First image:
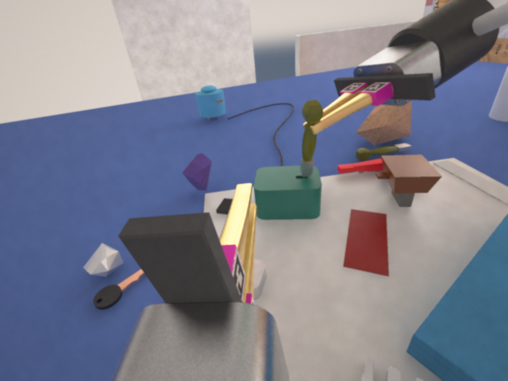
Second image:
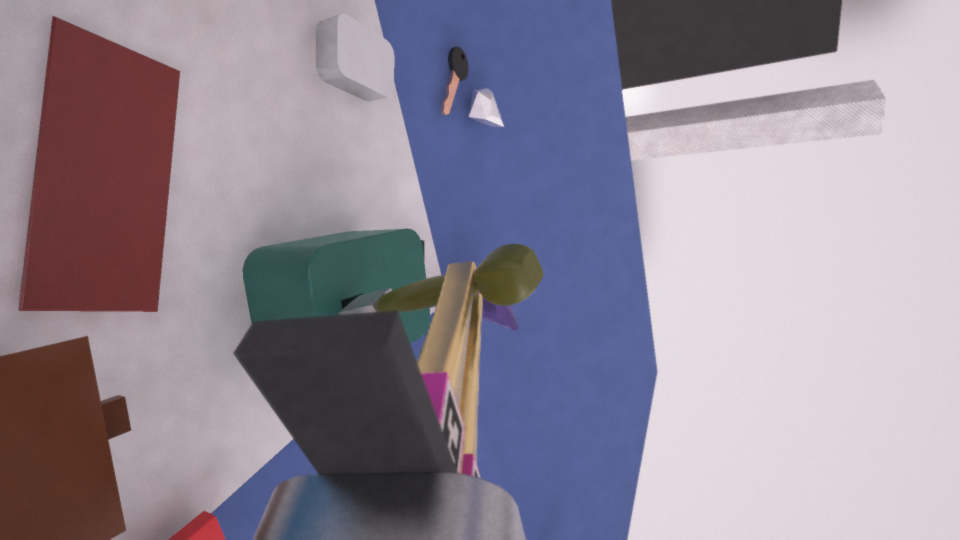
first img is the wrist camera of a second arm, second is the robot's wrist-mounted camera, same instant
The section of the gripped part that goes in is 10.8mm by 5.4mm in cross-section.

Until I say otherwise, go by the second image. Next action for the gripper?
Swing the gripped part's rear end 11 degrees toward the bottom of the picture and 7 degrees further from the camera, pivoting on its leading end. Roll it 18 degrees clockwise, as seen from its rear end. Shift the gripped part 3 mm toward the top of the picture and 4 mm further from the camera. Then slide it straight in.

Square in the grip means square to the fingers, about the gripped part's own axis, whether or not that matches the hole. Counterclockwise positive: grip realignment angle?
+9°
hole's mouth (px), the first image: (301, 177)
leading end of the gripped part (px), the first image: (305, 175)
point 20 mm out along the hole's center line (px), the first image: (301, 158)
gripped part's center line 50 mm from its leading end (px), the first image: (310, 131)
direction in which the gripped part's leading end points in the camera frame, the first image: [0.06, 0.71, 0.70]
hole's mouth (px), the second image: (353, 304)
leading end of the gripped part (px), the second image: (347, 311)
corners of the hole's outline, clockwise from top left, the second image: (341, 300), (363, 292), (365, 308), (343, 316)
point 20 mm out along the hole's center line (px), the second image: (396, 306)
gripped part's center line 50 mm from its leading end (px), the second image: (456, 286)
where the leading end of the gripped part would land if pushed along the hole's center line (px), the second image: (345, 311)
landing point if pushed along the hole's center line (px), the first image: (305, 176)

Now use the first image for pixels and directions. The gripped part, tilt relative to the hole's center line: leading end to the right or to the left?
left

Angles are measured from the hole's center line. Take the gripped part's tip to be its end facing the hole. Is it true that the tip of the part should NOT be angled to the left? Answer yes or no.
yes
